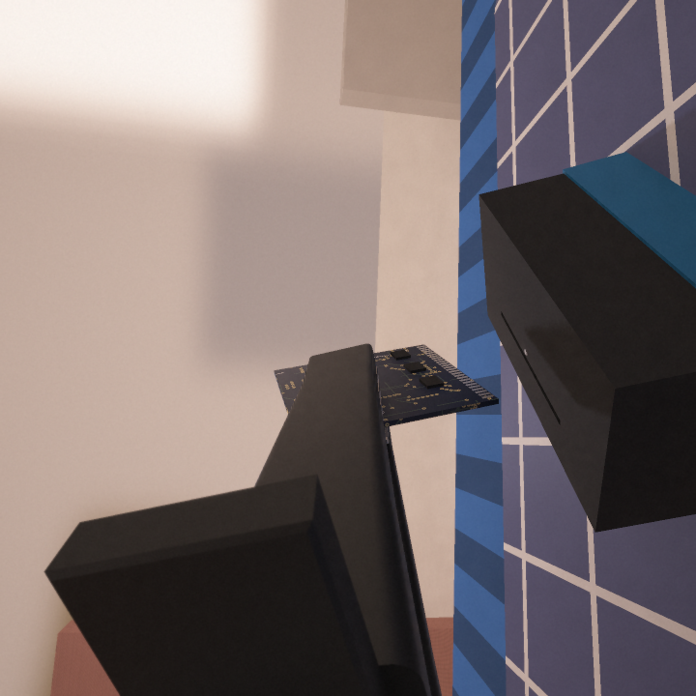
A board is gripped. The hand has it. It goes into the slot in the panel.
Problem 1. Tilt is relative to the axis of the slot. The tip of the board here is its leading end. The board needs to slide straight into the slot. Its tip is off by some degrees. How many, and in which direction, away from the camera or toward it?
18 degrees, away from the camera.
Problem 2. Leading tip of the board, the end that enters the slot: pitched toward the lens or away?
Away
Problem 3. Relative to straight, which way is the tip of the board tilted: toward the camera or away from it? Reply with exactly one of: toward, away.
away
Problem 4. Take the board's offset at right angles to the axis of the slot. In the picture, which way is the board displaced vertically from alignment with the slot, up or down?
Up
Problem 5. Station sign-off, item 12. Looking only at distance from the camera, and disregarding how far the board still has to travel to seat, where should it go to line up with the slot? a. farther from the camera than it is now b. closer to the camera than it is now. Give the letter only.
b
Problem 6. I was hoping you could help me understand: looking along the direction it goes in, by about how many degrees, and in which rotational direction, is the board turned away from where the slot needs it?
19° counterclockwise
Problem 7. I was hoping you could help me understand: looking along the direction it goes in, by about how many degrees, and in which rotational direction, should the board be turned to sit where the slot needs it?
19° clockwise
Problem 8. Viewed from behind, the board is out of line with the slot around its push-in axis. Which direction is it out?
Counterclockwise
